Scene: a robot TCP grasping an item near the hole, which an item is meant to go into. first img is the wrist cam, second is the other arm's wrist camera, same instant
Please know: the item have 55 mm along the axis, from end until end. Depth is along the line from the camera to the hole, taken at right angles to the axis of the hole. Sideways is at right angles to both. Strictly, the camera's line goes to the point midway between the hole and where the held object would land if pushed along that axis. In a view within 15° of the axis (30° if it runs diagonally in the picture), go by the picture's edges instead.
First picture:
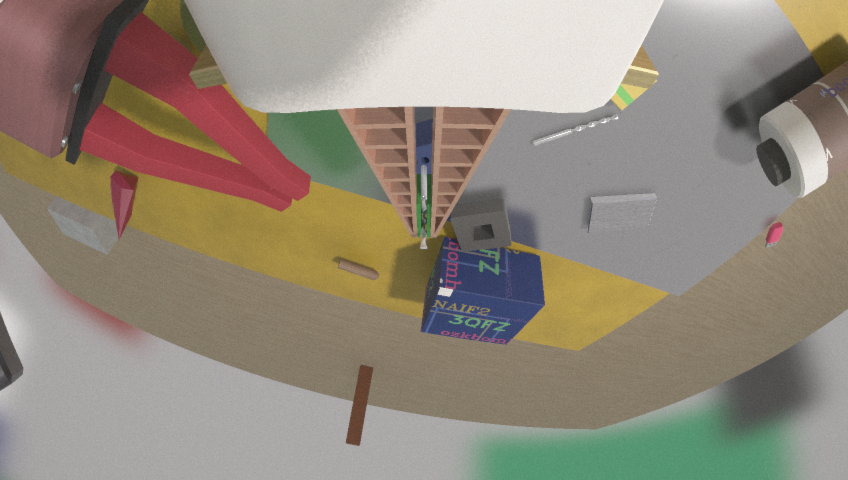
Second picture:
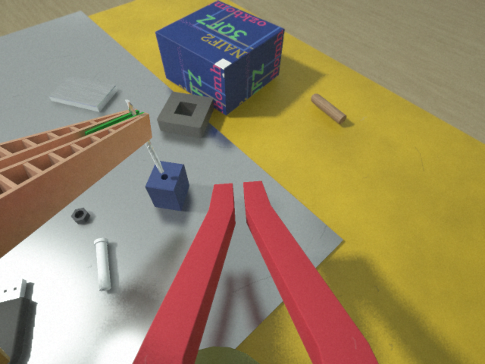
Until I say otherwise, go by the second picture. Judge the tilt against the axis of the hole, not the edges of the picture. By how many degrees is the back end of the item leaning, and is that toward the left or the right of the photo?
4°, toward the left.

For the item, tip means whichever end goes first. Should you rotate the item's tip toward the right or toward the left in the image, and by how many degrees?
Toward the left, 4°

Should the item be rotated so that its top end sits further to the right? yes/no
yes

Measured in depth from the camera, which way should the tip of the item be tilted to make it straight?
Away from the camera

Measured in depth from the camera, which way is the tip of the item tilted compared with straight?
Toward the camera

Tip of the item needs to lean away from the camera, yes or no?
Yes
